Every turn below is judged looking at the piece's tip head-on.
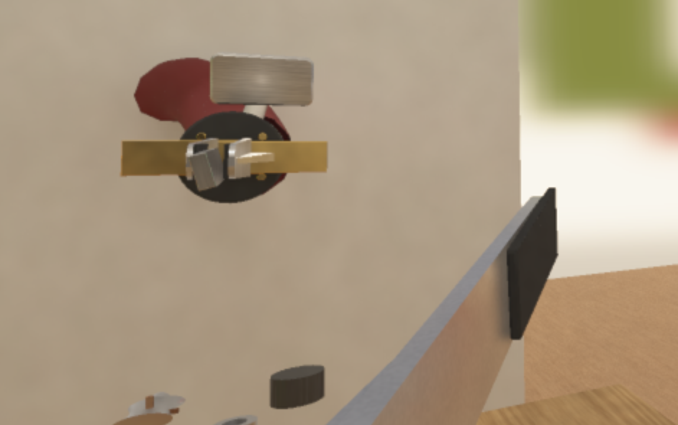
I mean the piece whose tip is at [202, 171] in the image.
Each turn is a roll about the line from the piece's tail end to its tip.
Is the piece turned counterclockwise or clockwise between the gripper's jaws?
Counterclockwise
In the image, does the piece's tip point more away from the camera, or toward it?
Toward
